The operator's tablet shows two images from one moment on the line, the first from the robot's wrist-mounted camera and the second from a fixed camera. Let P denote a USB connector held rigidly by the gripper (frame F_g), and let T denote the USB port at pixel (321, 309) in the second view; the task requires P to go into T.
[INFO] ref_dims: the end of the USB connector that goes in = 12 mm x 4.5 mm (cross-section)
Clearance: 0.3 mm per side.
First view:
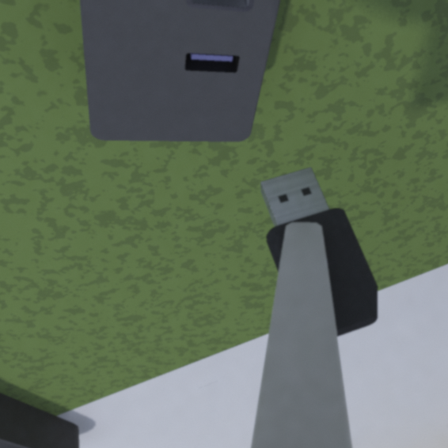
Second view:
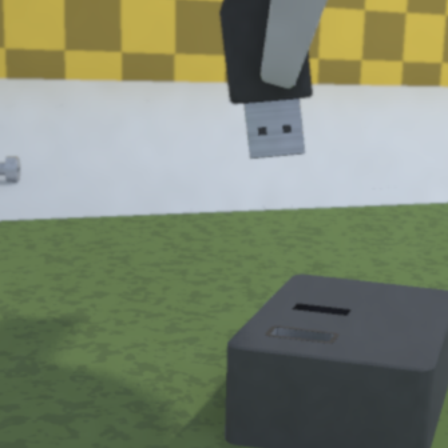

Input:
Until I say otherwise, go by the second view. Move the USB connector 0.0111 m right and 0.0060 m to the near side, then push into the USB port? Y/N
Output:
No. Swing the USB connector's tail end 8.6° right and 7.9° to the near side, pivoting on its leading end. Turn it 13.2° clockwise, as seen from its tail end. Then make that move, and slide it straight in.
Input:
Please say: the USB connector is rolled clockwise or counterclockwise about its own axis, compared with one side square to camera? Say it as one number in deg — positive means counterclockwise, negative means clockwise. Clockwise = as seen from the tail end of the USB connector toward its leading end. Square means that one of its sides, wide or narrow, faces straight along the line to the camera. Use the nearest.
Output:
-2.4
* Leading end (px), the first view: (285, 178)
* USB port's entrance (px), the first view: (212, 63)
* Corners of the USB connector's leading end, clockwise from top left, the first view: (259, 181), (311, 165), (310, 176), (260, 191)
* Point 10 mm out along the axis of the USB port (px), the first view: (218, 93)
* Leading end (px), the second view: (277, 156)
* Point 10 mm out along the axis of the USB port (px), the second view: (324, 266)
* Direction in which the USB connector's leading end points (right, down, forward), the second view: [0.09, 0.98, 0.16]
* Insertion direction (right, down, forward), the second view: [-0.07, 0.96, 0.28]
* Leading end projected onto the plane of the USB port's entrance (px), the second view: (272, 299)
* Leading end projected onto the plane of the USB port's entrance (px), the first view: (260, 76)
